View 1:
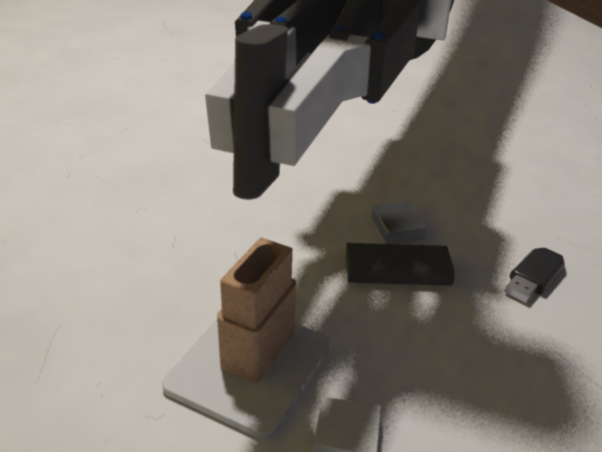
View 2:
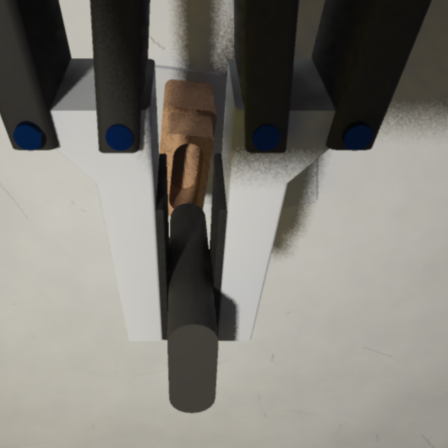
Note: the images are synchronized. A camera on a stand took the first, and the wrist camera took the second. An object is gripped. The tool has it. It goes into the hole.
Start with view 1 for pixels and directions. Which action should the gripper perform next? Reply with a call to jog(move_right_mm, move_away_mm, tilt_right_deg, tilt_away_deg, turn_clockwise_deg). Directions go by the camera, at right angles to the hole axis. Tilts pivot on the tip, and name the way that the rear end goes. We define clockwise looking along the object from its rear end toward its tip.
jog(0.0, 0.9, -2, -5, 6)
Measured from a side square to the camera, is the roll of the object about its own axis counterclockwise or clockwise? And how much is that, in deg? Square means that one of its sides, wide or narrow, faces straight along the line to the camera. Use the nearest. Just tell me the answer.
Clockwise, 23°
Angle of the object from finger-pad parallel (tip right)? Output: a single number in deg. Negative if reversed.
-1
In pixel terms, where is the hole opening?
(257, 263)
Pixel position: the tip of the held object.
(256, 183)
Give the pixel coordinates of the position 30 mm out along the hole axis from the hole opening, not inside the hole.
(257, 201)
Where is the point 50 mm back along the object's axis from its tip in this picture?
(261, 45)
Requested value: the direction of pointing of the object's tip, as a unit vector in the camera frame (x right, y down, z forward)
[-0.07, 0.85, 0.52]
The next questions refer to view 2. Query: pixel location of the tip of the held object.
(187, 243)
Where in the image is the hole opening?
(185, 179)
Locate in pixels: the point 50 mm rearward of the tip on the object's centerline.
(192, 359)
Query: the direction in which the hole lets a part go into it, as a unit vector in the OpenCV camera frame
[-0.01, -0.68, 0.73]
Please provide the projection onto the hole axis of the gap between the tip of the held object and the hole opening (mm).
38.5 mm
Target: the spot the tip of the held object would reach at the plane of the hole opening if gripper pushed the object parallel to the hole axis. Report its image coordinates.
(186, 181)
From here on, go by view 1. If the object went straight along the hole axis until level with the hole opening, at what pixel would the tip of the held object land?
(257, 264)
